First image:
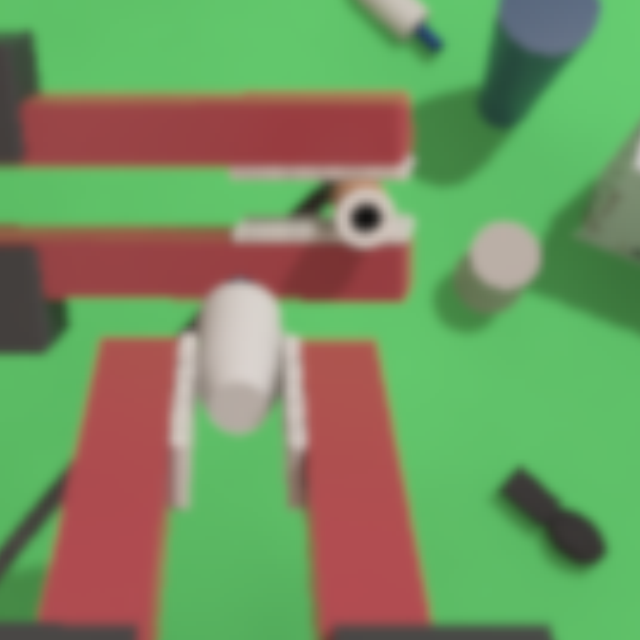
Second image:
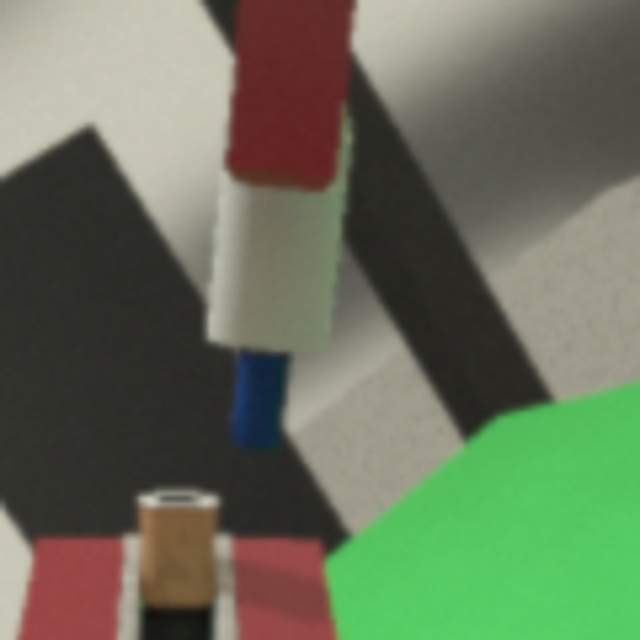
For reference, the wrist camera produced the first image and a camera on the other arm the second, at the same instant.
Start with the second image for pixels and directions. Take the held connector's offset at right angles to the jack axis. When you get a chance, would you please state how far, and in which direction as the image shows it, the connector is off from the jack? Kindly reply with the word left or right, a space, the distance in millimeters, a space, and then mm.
right 9 mm

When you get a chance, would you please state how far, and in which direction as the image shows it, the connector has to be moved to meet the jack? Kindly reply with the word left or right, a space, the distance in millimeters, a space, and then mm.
left 9 mm

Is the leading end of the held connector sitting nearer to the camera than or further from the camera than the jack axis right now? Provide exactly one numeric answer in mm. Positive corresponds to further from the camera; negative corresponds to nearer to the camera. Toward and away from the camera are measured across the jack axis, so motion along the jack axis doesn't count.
-22

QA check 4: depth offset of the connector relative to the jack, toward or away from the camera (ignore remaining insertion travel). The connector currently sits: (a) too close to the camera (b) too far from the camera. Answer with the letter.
a

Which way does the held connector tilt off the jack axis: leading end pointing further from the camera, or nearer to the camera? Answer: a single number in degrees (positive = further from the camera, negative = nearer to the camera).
+2

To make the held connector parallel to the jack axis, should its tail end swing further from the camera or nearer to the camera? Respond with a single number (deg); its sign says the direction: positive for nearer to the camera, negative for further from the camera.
-2
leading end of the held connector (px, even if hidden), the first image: (239, 291)
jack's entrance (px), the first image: (366, 218)
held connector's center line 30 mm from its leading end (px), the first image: (238, 377)
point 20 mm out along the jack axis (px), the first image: (381, 254)
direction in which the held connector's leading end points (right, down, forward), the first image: [-0.04, -0.48, 0.88]
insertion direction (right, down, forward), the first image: [-0.07, -0.40, 0.91]
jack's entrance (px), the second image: (178, 500)
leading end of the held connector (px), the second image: (255, 448)
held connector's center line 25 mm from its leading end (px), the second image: (281, 203)
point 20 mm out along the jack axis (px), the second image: (179, 332)
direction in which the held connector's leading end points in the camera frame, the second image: [-0.10, 0.96, 0.27]
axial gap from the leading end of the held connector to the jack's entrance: 9 mm
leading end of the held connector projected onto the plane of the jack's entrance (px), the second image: (254, 536)
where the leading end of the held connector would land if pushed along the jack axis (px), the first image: (238, 272)
